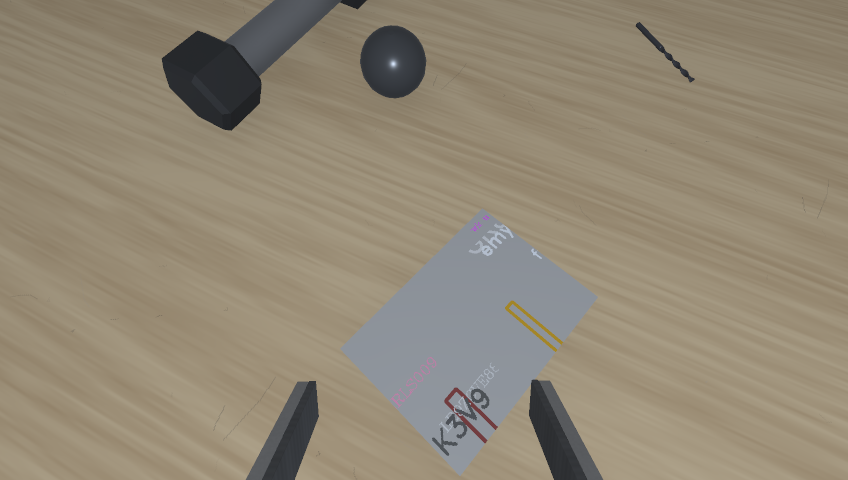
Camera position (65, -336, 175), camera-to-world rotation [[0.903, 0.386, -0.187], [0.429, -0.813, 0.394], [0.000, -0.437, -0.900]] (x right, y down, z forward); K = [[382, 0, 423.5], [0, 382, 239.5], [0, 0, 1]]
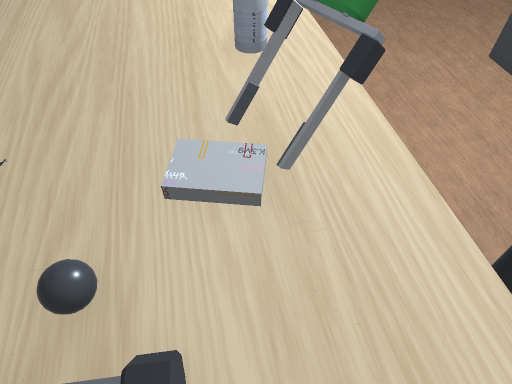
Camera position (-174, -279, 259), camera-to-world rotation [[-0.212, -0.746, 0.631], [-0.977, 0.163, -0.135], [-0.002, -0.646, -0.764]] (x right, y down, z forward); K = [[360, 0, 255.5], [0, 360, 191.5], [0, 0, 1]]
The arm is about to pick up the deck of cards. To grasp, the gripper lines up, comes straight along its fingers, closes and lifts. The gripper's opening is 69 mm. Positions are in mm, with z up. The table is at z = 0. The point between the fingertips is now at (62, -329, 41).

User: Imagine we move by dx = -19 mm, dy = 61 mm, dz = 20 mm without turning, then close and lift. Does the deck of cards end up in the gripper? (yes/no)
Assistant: no

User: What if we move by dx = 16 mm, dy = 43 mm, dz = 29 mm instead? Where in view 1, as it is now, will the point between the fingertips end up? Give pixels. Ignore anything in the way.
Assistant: (536, 272)

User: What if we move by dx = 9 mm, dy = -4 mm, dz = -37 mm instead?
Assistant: (440, 424)

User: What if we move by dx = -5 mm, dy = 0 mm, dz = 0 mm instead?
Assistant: (410, 390)

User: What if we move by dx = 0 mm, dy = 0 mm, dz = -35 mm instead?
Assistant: (423, 403)

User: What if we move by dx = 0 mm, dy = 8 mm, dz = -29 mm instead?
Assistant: (432, 383)
